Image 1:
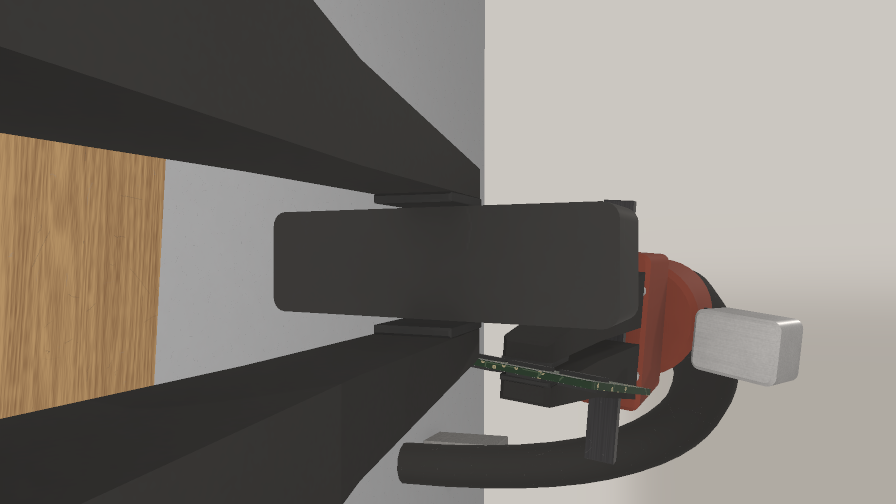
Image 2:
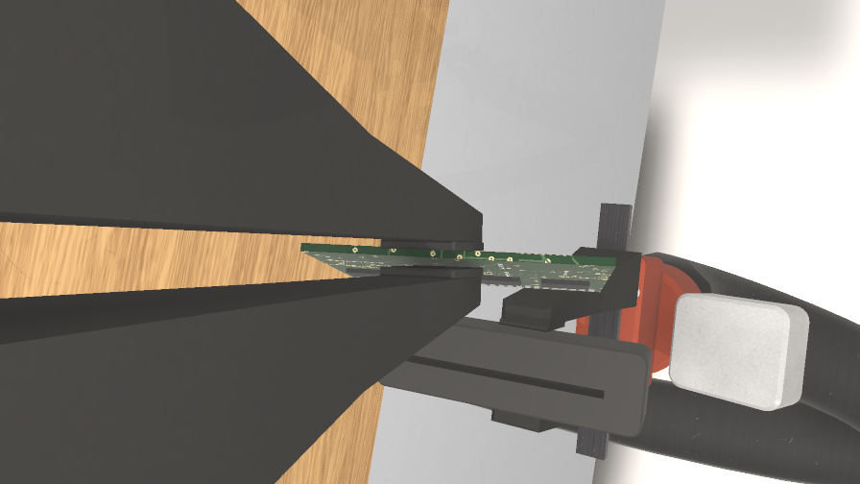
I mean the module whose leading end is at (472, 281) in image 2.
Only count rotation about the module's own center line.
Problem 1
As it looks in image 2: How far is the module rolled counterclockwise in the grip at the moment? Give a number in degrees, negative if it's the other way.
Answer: -1

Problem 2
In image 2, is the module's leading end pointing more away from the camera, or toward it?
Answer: Away
